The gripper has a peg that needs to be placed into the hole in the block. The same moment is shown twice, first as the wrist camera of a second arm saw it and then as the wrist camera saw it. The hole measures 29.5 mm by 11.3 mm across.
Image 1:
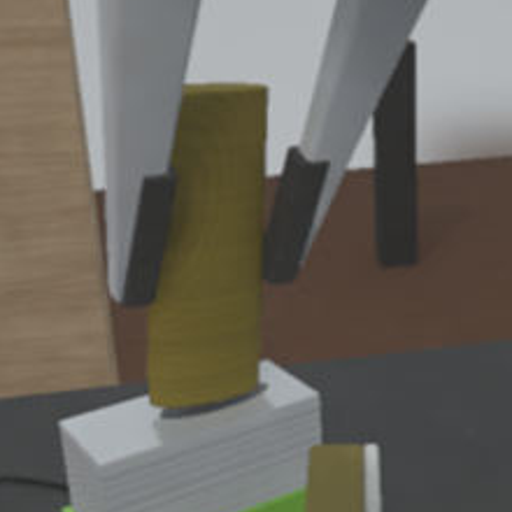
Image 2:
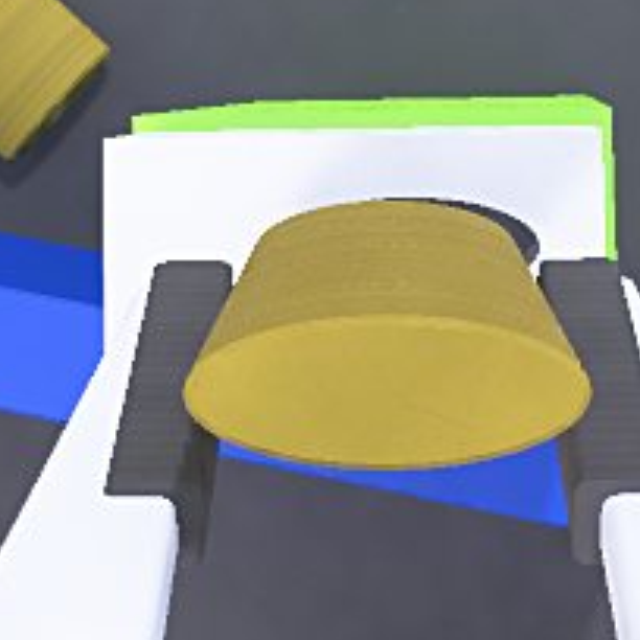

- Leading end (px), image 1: [205, 394]
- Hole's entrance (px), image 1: [215, 399]
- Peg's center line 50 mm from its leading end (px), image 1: [207, 195]
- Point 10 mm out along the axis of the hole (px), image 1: [212, 362]
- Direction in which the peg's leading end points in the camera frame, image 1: [-0.06, 0.93, 0.37]
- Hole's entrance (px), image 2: [409, 247]
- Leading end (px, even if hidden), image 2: [385, 249]
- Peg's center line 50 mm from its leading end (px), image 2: [386, 331]
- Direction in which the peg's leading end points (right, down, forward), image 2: [0.02, 0.05, 1.00]
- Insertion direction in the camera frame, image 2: [0.11, 0.09, 0.99]
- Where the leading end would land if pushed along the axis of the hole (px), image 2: [386, 247]
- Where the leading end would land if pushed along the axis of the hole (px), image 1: [206, 402]
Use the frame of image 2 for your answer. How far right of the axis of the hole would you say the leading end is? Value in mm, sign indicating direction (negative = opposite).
-2.5
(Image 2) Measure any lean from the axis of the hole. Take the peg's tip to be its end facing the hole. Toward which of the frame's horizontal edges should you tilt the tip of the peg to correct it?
Toward the bottom edge
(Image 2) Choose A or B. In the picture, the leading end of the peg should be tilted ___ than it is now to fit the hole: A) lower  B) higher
A
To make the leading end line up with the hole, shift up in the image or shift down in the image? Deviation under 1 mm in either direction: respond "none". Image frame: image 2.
none
